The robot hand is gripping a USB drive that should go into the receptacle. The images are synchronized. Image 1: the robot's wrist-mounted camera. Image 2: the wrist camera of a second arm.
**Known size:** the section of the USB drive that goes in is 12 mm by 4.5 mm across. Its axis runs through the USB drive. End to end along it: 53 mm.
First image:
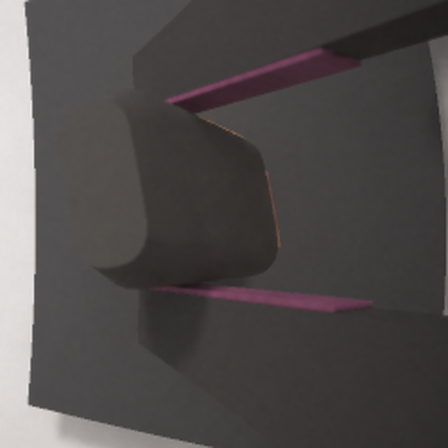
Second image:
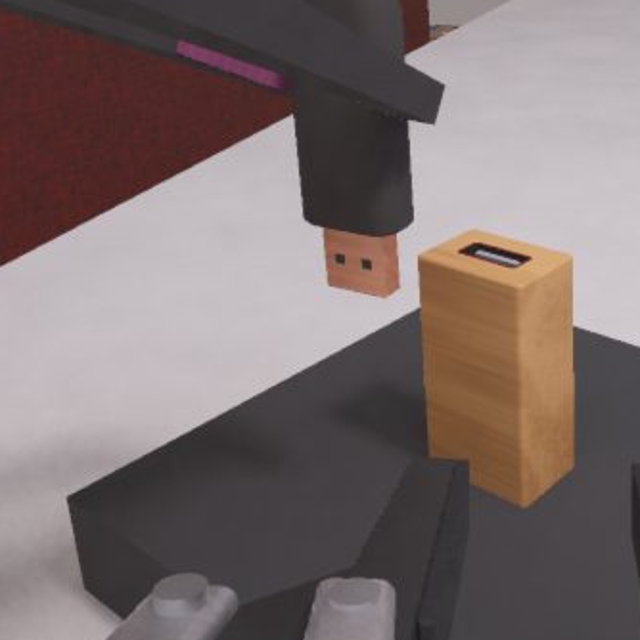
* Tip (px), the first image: [262, 212]
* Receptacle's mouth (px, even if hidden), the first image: [131, 172]
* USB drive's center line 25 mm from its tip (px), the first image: [210, 202]
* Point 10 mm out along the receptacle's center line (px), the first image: [104, 167]
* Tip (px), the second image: [363, 287]
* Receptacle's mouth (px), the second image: [494, 254]
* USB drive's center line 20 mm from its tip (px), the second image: [355, 175]
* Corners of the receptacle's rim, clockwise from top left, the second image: [458, 251], [476, 243], [530, 258], [513, 267]
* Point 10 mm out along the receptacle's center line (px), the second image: [492, 203]
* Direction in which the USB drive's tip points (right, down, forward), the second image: [0.03, 0.95, 0.33]
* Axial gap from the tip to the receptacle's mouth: 1 mm
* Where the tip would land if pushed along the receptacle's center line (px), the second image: [364, 294]
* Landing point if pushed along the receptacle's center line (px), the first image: [264, 212]

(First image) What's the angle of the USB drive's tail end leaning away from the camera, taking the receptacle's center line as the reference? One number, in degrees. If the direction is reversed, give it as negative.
0

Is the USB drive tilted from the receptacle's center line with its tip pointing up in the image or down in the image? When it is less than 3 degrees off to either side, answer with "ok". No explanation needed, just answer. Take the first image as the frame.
ok

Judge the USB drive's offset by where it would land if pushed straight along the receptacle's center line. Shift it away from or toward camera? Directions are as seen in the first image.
Away

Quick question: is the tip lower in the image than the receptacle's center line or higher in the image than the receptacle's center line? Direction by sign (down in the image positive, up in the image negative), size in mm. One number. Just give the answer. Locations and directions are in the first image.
2

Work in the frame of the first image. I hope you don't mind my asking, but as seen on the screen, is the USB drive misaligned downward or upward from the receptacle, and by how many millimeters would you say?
Downward, 2 mm

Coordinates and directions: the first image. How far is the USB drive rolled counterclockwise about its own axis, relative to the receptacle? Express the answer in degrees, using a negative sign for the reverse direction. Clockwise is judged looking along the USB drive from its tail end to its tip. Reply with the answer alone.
10

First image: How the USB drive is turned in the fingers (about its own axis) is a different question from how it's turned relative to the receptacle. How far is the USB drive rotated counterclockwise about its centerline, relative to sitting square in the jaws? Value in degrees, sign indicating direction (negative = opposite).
10

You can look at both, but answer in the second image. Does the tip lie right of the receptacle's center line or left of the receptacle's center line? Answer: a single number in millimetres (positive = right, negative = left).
-23

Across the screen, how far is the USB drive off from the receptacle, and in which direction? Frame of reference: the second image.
23 mm to the left
